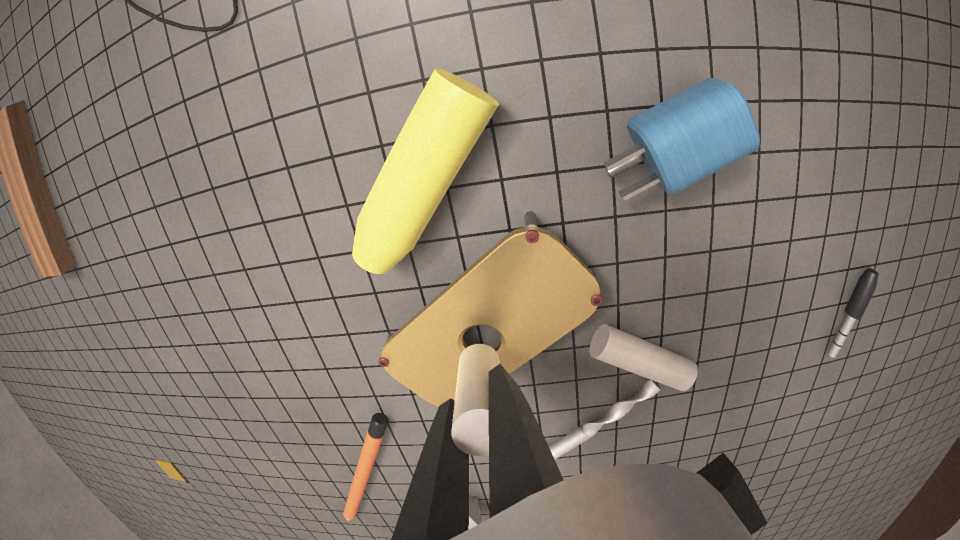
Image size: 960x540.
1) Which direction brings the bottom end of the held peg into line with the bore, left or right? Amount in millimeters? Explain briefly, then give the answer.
Tip at (479, 362), bore at (481, 343)
Gap along the axis ≈ 12.9 mm
Pushed straight in, it lands at (481, 343)
Its miss has a component of 0.2 px left
Scale that way ≈ 2.28 px/mm
Offset = 0.2 / 2.28 = 0.1 mm
=> right, 0.1 mm
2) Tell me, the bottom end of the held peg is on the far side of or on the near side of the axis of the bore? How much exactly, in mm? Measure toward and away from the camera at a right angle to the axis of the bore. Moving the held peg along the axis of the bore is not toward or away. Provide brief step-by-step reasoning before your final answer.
Tip at (479, 362), bore at (481, 343)
Gap along the axis ≈ 12.9 mm
Pushed straight in, it lands at (481, 343)
Its miss has a component of 0.3 px to the near side
Scale that way ≈ 1.76 px/mm
Offset = 0.3 / 1.76 = 0.2 mm
=> near side, 0.2 mm
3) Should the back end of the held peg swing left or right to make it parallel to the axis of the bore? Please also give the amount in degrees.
left, 2°
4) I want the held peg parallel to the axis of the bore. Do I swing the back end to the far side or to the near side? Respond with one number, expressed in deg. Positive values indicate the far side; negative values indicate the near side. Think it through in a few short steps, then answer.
If it were straight, the held peg would be seen about 42° from end-on
It's seen about 22° from end-on
Its back end leans 42 - 22 = 20° to the near side, so its tip points to the far side
=> +20
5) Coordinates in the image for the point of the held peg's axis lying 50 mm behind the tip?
(479, 422)
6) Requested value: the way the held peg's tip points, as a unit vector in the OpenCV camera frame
[0.00, -0.18, 0.98]
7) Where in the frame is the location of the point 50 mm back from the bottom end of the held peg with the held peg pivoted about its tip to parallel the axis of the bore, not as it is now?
(469, 459)
